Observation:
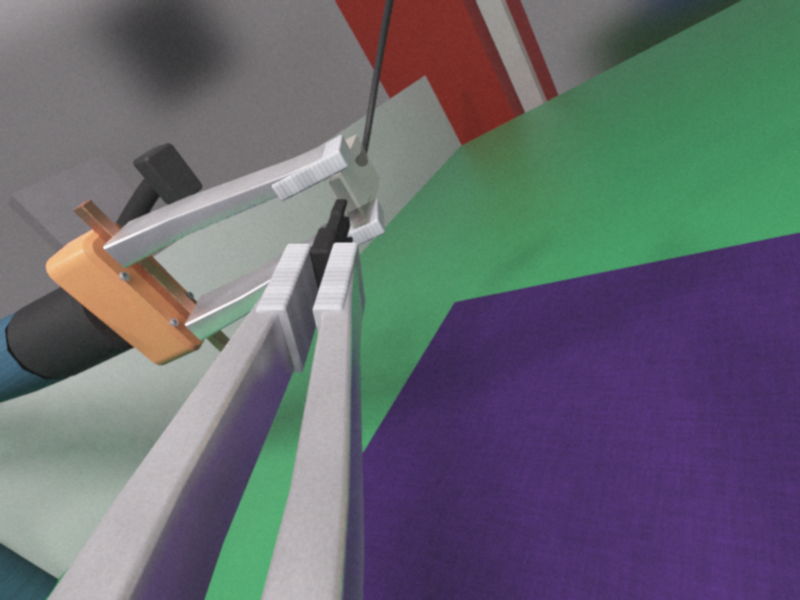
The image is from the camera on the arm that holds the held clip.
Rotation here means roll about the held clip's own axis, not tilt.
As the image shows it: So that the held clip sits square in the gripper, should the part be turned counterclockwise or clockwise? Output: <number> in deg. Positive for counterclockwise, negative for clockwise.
0
